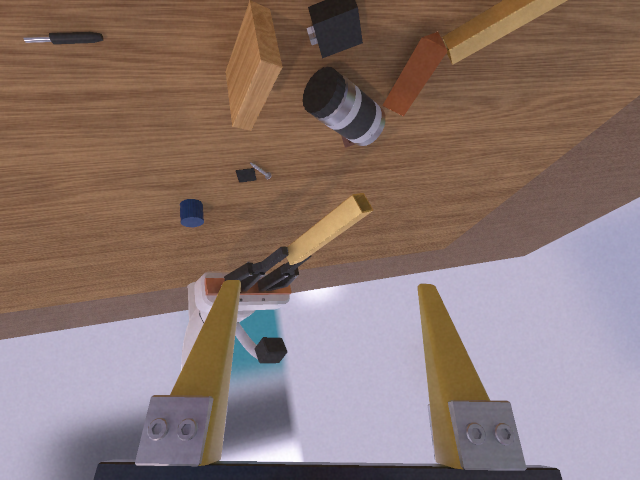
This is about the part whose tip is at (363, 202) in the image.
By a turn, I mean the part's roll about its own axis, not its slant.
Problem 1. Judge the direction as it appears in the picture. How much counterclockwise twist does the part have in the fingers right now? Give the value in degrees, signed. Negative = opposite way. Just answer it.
+19

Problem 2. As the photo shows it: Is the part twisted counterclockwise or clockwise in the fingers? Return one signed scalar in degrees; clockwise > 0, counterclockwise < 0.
-19

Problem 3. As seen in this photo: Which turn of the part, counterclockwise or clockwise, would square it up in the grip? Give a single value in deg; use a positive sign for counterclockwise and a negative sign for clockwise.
-19
